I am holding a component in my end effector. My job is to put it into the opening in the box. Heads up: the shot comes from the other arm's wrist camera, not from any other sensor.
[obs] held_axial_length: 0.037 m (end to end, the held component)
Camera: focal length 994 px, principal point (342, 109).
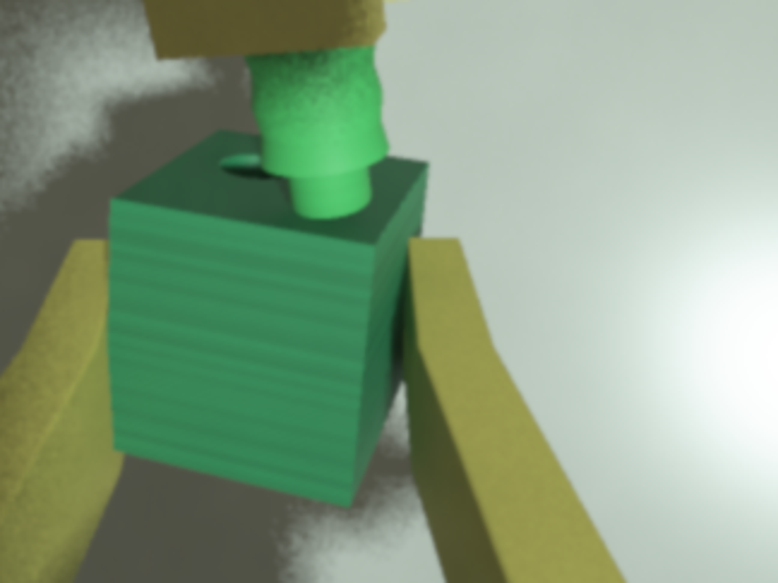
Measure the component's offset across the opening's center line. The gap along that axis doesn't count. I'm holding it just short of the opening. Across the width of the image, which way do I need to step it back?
To the left.
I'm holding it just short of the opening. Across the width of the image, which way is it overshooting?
To the right.
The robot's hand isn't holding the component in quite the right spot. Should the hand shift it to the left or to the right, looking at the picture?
It should shift it to the left.
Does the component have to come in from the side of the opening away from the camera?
No
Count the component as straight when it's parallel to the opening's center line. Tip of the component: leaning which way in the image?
Right
